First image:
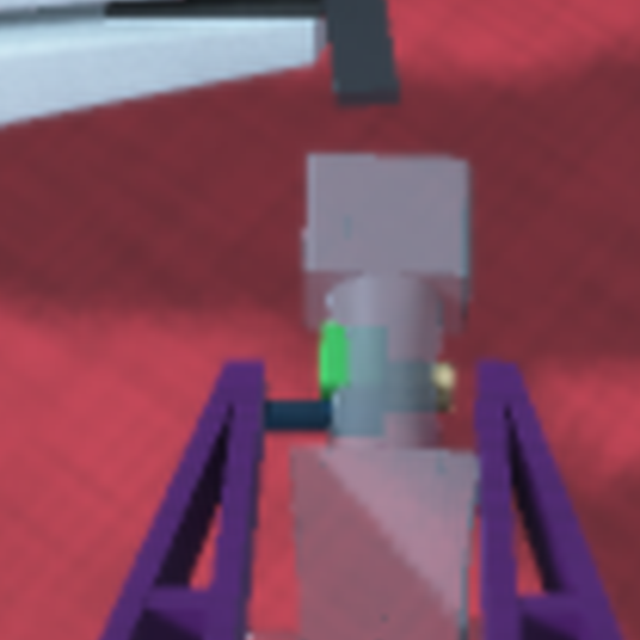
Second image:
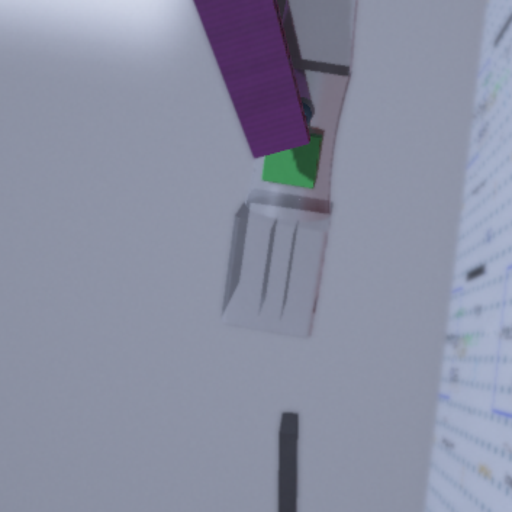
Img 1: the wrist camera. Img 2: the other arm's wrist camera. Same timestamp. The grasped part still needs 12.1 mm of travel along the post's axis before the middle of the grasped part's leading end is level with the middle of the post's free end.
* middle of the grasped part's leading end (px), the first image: [387, 186]
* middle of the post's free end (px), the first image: [367, 98]
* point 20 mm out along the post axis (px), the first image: [391, 275]
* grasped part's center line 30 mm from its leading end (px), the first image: [382, 523]
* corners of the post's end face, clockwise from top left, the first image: [335, 93], [400, 89], [399, 104], [335, 108]
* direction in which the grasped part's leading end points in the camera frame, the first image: [0.02, -0.90, 0.43]
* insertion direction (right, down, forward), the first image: [-0.08, -0.83, 0.55]
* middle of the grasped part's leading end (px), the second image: [272, 309]
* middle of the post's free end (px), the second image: [288, 422]
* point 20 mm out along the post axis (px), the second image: [291, 236]
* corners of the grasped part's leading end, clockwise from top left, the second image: [240, 282], [319, 295], [310, 341], [218, 325]
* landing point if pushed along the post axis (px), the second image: [271, 420]
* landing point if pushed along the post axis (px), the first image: [372, 82]
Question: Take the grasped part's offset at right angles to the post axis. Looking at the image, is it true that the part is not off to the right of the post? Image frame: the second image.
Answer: Yes
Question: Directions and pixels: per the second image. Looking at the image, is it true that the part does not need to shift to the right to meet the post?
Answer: No
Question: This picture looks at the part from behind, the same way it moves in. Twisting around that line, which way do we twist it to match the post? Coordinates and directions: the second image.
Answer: Counterclockwise.
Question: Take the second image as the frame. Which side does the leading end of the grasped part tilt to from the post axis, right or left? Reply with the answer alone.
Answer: left
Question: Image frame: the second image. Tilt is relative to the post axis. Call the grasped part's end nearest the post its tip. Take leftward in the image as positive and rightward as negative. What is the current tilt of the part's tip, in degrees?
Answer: 8°
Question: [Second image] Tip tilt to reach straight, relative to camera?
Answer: 7° toward the camera.
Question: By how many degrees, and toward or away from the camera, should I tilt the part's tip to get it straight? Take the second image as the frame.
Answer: 7 degrees, toward the camera.
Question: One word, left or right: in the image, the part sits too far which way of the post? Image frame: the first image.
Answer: right
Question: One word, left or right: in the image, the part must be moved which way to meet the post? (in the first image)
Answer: left
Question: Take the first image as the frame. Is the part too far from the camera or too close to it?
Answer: Too close to the camera, by 2 mm.
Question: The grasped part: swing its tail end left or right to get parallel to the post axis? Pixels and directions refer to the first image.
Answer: right
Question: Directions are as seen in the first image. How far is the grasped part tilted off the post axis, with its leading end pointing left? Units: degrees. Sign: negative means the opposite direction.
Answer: -7
